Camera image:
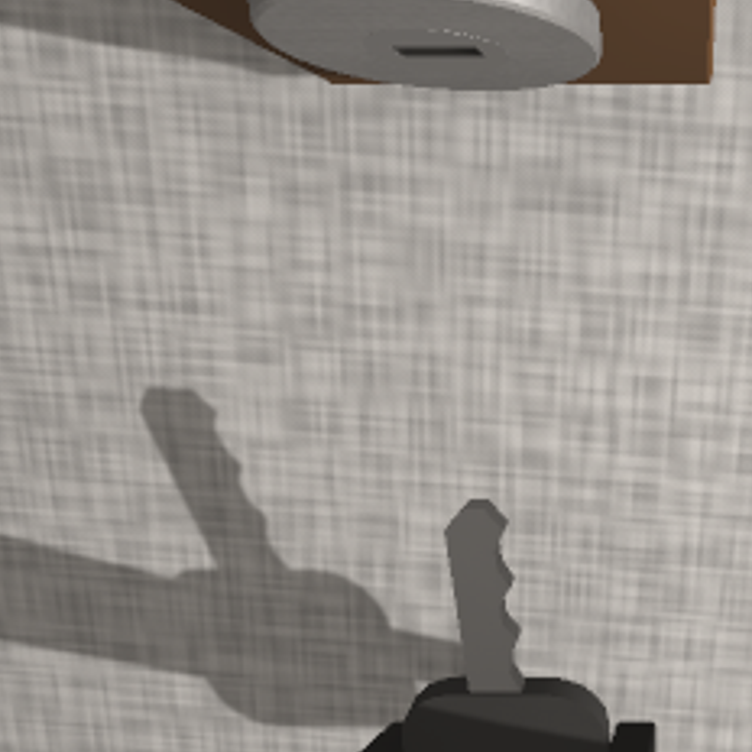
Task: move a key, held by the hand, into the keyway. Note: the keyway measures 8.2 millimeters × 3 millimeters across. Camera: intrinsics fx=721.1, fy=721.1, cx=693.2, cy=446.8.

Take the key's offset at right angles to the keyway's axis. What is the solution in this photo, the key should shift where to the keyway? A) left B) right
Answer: A
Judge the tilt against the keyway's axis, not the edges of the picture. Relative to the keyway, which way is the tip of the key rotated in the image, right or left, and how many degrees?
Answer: Left, 3 degrees
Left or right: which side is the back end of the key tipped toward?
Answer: Right
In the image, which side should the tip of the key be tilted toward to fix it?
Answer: Right
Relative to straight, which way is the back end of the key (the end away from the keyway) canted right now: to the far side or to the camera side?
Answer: Far side
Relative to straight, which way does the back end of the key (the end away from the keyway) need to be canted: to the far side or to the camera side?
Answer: Camera side
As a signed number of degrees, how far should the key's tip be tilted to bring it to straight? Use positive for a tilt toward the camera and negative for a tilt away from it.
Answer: -10°
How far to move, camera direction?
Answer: 1.9 mm toward the camera.
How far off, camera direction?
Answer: 1.9 mm too far from the camera.
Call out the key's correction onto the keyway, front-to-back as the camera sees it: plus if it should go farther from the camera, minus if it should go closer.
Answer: -1.9 mm
